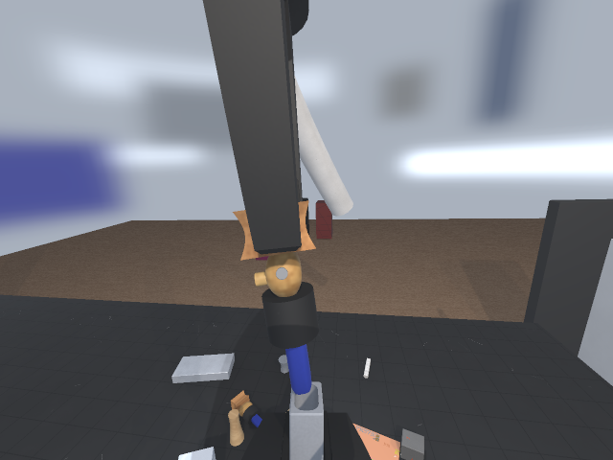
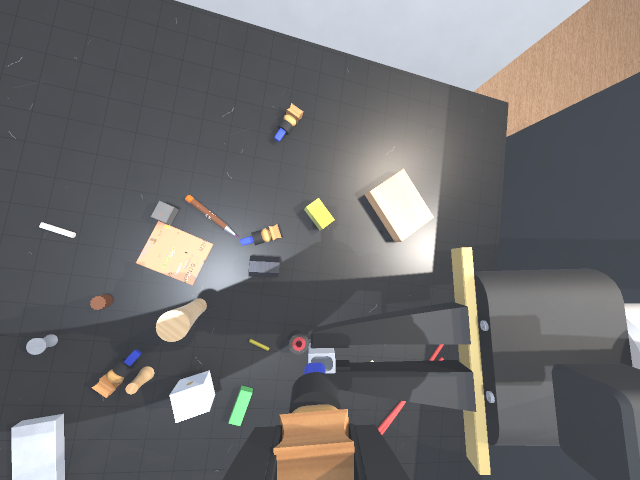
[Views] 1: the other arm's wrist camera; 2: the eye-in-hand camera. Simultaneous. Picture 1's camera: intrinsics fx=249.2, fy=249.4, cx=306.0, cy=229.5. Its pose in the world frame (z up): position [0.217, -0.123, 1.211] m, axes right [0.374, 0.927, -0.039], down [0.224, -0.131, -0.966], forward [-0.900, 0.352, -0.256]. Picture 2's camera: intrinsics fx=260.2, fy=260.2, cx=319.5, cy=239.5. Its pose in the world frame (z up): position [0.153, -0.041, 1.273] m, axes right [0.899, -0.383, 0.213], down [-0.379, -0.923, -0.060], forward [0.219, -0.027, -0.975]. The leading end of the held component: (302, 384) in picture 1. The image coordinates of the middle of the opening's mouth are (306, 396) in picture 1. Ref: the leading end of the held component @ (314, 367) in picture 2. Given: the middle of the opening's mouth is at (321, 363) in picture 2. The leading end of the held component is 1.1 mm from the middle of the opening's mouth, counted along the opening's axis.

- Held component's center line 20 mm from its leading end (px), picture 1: (293, 325)
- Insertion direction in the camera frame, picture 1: [0.00, 1.00, 0.07]
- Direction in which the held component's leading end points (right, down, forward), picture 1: [0.15, 0.99, 0.07]
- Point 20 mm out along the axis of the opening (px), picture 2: (323, 381)
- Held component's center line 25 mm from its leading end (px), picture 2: (315, 401)
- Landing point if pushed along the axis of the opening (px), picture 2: (314, 366)
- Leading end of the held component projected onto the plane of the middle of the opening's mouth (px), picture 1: (302, 388)

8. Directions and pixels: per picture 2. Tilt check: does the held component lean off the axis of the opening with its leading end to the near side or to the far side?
Near side

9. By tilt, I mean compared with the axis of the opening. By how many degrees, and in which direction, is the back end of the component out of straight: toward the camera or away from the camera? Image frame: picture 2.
8°, away from the camera

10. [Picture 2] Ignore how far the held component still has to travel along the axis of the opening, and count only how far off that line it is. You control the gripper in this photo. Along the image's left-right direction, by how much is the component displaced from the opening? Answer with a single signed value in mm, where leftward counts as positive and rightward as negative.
+4 mm

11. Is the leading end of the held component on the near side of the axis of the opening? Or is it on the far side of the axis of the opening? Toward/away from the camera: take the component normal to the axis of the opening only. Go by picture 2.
Far side

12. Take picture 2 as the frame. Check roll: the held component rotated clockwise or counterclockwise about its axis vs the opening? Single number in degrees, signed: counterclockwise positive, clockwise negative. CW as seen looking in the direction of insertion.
2

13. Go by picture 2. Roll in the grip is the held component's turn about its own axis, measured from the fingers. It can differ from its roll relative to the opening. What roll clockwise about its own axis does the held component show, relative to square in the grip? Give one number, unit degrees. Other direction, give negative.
-3
